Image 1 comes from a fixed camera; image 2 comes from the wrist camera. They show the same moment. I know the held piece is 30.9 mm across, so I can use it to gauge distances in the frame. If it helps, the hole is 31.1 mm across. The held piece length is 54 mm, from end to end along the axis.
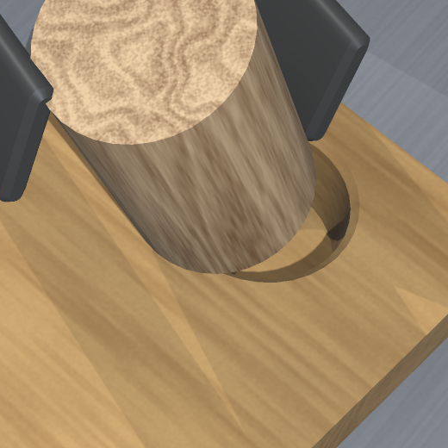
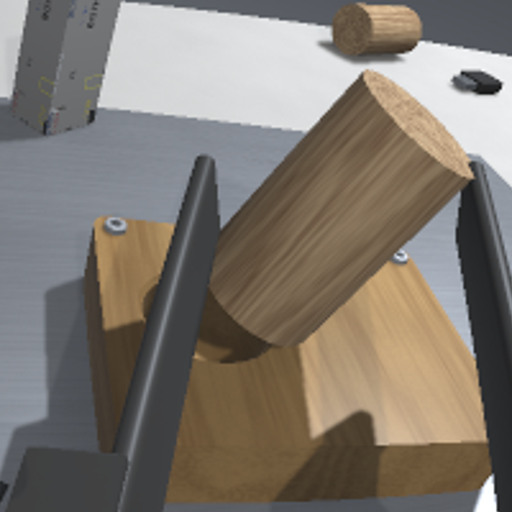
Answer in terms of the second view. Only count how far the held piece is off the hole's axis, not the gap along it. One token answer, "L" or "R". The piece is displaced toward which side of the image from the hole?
R
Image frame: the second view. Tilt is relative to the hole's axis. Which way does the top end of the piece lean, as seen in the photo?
Right
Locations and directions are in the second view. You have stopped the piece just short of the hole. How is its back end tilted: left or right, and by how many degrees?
Right, 21.6°
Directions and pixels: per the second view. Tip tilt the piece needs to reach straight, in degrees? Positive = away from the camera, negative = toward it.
+2.4°
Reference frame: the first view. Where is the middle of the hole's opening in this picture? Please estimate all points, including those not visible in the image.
[260, 196]
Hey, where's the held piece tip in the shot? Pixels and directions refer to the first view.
[221, 184]
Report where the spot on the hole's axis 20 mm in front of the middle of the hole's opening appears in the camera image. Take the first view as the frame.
[279, 129]
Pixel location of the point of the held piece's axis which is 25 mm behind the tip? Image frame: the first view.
[188, 123]
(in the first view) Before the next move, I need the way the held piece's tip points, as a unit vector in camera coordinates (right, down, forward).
[0.32, 0.28, 0.90]
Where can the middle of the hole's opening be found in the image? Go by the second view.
[208, 313]
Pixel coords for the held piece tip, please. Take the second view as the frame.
[257, 291]
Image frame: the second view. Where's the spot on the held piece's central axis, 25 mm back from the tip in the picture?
[328, 217]
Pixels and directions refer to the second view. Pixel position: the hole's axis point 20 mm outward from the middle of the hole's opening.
[230, 243]
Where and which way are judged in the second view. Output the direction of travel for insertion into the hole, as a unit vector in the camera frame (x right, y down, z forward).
[-0.32, 0.83, 0.47]
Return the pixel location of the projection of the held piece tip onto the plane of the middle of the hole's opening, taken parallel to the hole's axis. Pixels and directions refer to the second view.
[246, 324]
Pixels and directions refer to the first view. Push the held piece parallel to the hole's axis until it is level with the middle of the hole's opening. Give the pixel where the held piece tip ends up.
[214, 215]
